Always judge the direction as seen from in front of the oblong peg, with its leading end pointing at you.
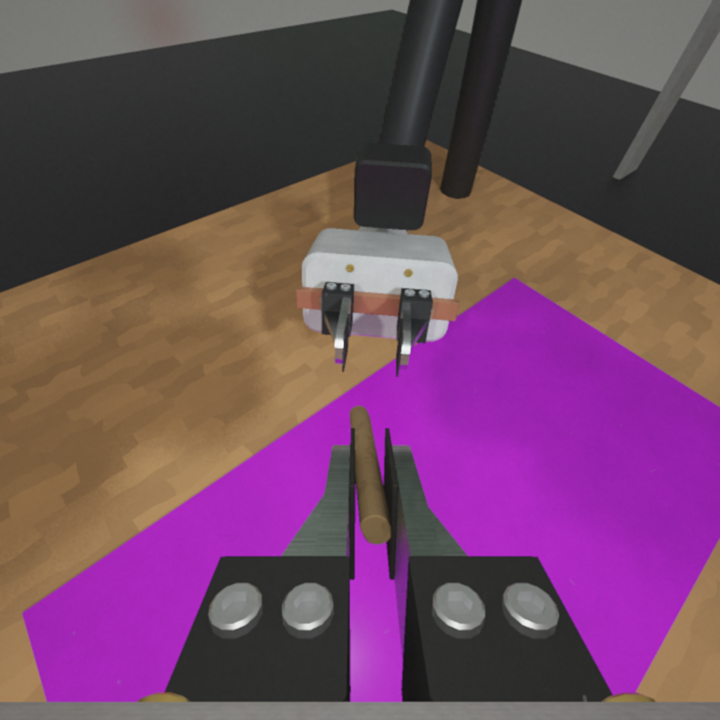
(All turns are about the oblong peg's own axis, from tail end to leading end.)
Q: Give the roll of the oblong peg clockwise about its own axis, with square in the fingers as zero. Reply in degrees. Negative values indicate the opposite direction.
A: 22
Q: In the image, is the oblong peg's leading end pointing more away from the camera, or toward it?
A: away
